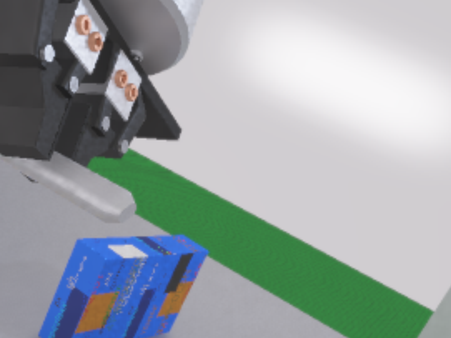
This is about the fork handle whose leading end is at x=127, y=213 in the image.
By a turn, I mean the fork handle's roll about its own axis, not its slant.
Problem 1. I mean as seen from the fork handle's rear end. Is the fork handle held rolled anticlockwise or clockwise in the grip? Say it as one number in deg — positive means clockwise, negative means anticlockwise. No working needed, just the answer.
-27
